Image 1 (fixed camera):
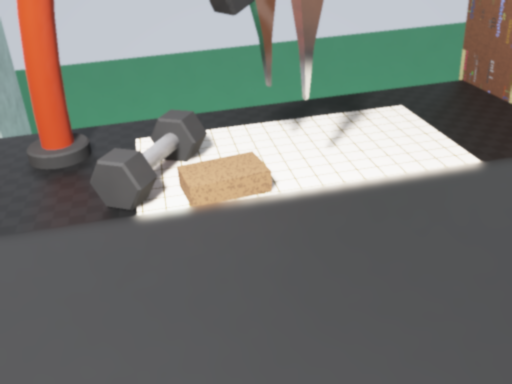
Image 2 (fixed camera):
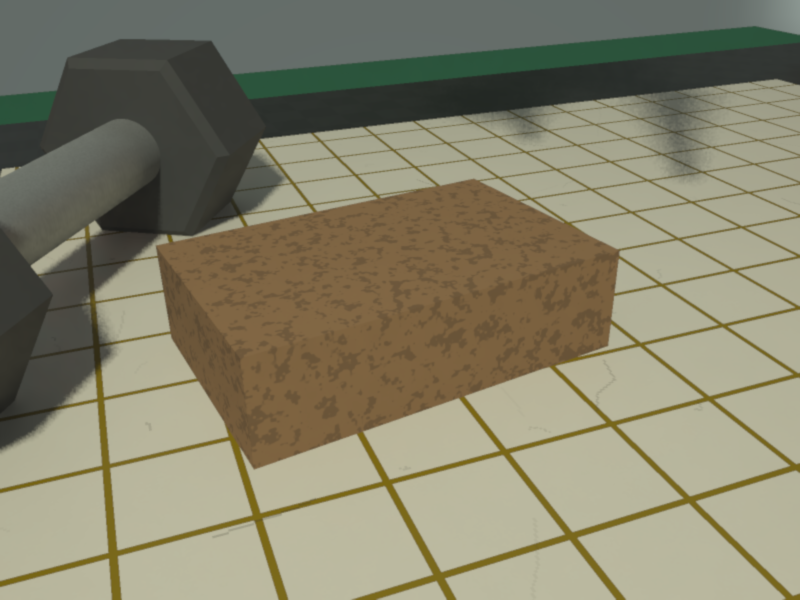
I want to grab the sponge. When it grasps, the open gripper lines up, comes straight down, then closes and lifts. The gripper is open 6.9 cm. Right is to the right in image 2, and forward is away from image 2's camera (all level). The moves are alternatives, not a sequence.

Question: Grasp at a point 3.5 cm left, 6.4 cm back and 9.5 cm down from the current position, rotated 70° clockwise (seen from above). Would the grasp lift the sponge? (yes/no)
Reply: no

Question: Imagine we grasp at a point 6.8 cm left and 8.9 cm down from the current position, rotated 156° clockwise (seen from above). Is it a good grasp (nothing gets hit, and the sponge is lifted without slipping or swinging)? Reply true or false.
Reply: false

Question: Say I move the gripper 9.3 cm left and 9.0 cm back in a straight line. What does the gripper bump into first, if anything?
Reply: Nothing
